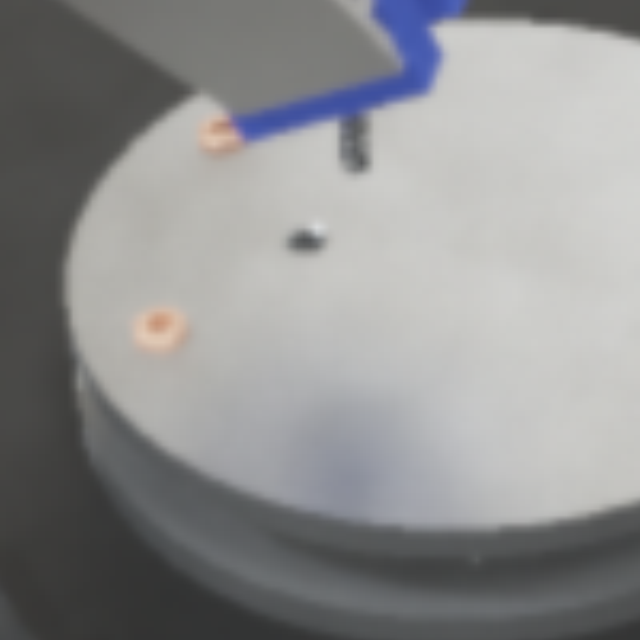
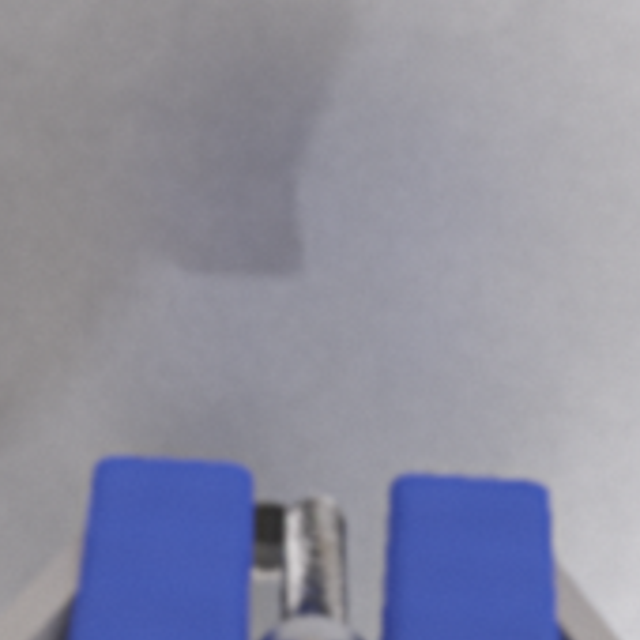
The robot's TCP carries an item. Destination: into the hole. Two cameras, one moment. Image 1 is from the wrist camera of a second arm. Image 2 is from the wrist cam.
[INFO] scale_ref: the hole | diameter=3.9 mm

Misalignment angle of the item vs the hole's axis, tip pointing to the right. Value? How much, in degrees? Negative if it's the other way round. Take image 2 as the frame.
-1
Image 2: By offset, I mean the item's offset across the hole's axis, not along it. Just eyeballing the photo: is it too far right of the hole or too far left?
It's too far right.
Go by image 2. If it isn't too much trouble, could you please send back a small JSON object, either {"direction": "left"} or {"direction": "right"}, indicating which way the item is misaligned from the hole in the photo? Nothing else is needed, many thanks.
{"direction": "right"}
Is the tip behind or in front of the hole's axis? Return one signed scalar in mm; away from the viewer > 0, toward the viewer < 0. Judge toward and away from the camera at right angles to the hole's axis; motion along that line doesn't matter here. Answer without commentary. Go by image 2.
-6.2
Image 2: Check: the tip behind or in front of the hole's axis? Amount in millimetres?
6.2 mm in front
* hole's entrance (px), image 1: (306, 240)
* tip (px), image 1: (356, 166)
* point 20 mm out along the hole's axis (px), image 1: (295, 73)
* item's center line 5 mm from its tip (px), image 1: (354, 124)
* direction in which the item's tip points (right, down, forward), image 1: [0.00, 0.83, 0.56]
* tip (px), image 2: (315, 523)
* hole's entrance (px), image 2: (266, 539)
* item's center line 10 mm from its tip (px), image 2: (313, 618)
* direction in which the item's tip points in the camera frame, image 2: [0.05, -0.15, 0.99]
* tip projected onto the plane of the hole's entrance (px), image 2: (320, 429)
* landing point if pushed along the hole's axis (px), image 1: (362, 262)
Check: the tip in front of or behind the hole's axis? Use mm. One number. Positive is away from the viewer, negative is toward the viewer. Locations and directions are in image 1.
-4.1
